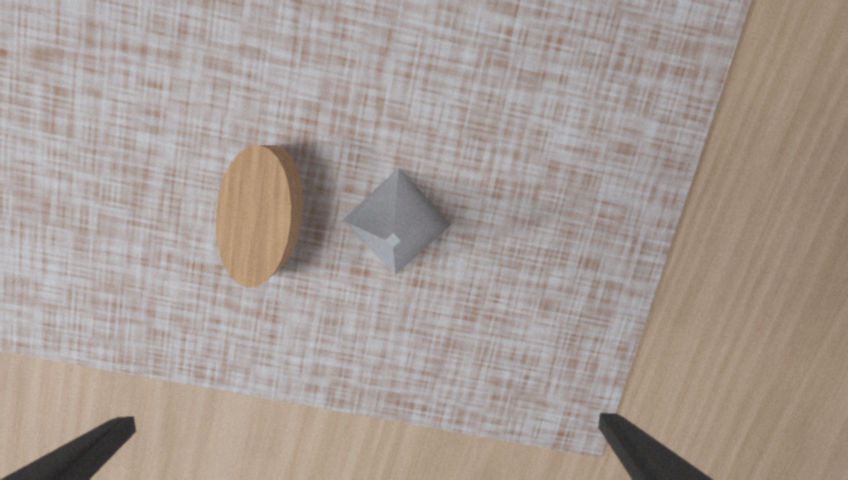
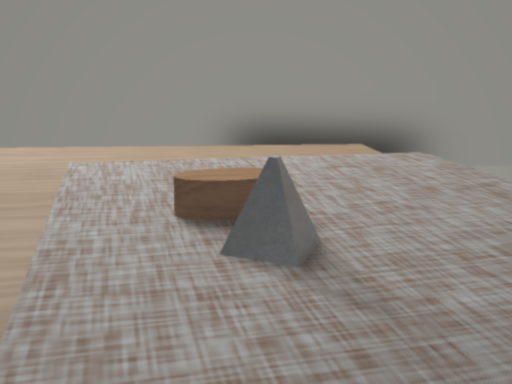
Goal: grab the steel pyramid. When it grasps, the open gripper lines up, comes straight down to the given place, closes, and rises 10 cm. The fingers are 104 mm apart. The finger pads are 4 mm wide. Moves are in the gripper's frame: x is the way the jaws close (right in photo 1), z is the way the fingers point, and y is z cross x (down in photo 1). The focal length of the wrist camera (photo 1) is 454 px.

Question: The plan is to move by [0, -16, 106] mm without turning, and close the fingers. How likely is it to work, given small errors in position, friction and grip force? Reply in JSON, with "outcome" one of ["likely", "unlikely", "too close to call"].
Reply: {"outcome": "unlikely"}

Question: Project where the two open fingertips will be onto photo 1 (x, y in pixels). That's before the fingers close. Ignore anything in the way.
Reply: [274, 247] and [507, 248]

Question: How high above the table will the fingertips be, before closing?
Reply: 49 mm

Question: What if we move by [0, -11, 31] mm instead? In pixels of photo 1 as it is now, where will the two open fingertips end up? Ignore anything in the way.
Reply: [196, 325] and [559, 323]

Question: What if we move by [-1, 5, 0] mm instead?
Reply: [135, 443] and [592, 439]

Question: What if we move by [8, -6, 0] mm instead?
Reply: [169, 399] and [633, 396]

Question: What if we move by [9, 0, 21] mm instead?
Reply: [219, 375] and [601, 373]

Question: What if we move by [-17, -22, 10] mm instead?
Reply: [77, 315] and [518, 314]
